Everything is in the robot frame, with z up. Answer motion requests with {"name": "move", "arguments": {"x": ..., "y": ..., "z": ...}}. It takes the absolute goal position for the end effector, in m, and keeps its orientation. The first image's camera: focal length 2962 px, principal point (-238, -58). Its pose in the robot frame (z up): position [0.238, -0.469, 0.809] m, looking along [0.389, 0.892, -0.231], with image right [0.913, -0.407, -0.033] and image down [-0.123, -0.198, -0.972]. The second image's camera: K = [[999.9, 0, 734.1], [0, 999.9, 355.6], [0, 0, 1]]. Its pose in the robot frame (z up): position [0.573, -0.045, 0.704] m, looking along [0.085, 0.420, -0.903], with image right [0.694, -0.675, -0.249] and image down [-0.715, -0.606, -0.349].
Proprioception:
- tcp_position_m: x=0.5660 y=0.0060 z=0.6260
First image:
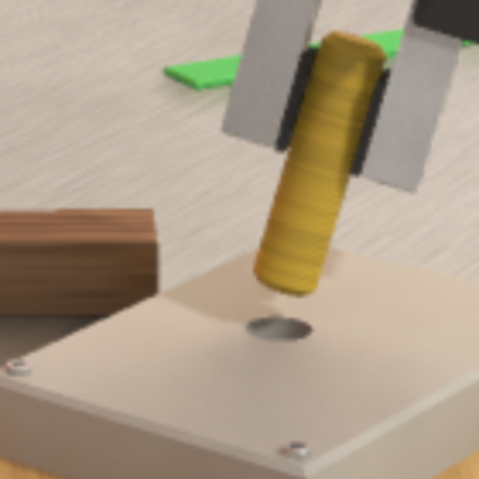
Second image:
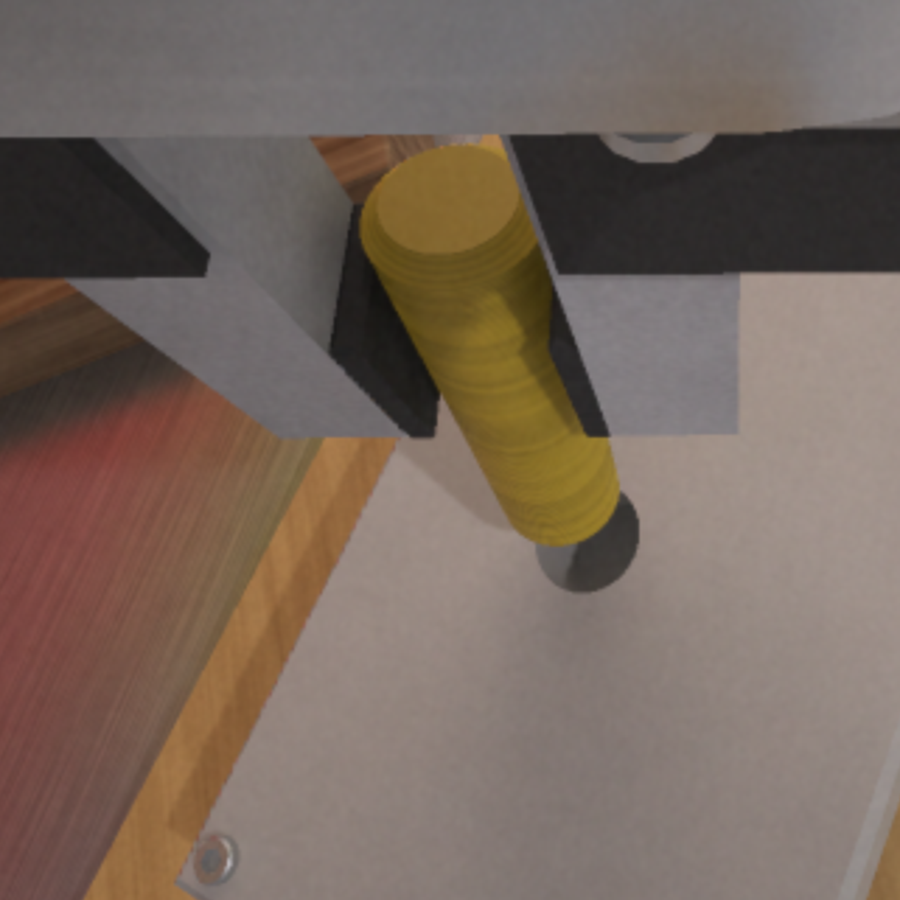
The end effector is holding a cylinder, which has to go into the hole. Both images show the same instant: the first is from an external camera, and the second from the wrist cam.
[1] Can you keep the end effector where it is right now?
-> {"name": "move", "arguments": {"x": 0.5660, "y": 0.0060, "z": 0.6260}}
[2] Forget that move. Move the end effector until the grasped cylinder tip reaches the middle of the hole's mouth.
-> {"name": "move", "arguments": {"x": 0.5638, "y": 0.0037, "z": 0.6184}}
